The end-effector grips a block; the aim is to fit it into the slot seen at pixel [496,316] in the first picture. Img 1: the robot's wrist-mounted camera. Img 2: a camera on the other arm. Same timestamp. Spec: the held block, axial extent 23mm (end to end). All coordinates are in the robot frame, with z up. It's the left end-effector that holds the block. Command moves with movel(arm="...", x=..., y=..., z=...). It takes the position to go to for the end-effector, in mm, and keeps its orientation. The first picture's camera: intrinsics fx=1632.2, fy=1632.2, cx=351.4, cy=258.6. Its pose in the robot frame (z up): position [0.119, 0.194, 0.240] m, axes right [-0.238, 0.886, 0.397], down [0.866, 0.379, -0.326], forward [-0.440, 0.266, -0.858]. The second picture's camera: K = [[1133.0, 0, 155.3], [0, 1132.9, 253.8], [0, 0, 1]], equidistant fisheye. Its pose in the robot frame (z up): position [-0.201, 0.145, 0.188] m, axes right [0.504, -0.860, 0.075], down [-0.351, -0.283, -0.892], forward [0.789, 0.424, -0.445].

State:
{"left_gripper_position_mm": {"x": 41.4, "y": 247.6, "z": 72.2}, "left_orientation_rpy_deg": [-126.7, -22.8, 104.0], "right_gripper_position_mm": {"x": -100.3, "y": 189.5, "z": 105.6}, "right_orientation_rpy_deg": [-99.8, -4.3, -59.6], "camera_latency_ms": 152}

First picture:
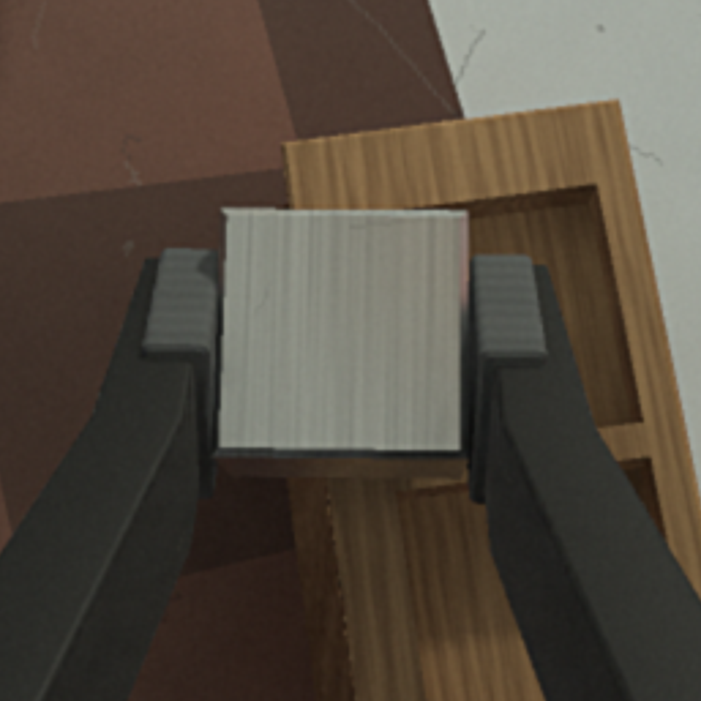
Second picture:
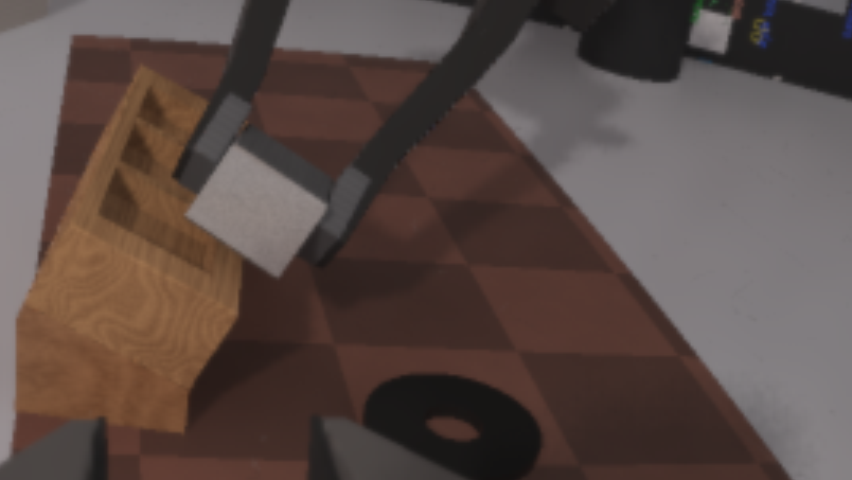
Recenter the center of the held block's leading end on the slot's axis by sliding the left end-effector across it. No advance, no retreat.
movel(arm="left", x=30.0, y=262.0, z=80.1)

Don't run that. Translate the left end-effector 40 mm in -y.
movel(arm="left", x=41.4, y=207.6, z=72.2)
